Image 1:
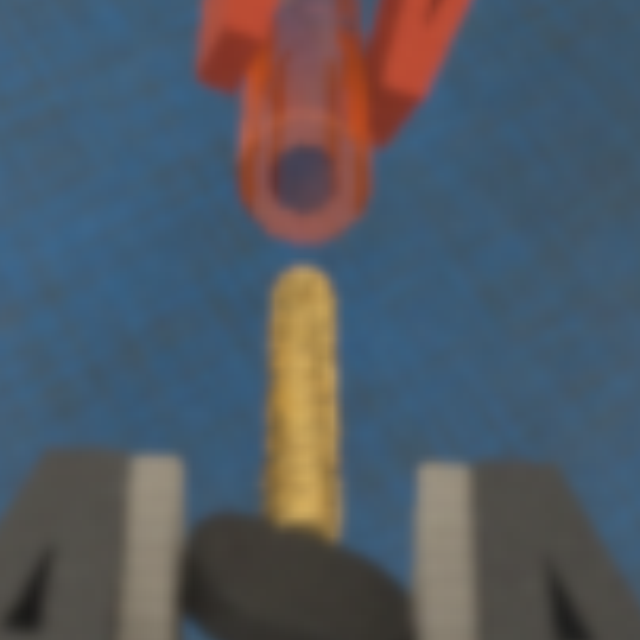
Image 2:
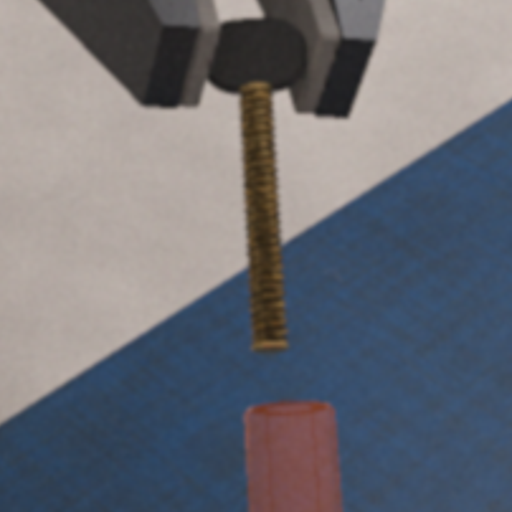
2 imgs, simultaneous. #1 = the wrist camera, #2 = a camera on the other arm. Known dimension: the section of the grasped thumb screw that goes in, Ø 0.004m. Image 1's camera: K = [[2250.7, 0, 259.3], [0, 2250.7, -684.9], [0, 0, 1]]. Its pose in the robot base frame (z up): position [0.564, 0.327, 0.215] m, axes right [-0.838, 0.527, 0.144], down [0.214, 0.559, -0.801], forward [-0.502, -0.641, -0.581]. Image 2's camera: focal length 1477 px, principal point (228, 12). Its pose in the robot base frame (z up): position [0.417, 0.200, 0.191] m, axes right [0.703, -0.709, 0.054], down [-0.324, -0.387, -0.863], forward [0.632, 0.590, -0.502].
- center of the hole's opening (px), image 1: (304, 179)
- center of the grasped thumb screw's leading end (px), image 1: (303, 297)
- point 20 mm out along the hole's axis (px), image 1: (302, 316)
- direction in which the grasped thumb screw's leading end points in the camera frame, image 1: [0.03, 0.00, 1.00]
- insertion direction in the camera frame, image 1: [0.03, 0.00, 1.00]
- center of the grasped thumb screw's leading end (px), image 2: (270, 350)
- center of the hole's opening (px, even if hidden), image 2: (289, 408)
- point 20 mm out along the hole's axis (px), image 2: (277, 211)
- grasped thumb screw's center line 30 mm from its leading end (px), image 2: (255, 79)
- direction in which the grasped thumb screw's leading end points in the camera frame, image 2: [0.04, 0.91, -0.41]
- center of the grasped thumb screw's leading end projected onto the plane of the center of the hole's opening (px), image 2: (274, 416)
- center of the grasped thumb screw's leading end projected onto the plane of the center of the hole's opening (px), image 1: (304, 253)
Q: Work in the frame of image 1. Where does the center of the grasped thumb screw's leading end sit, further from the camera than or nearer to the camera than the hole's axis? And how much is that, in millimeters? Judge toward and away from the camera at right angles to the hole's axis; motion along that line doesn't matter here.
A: further, 5 mm
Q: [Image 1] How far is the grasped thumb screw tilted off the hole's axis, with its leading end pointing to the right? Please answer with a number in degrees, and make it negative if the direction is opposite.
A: 0.0
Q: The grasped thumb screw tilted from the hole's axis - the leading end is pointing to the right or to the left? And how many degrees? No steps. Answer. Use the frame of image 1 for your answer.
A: 0.0°
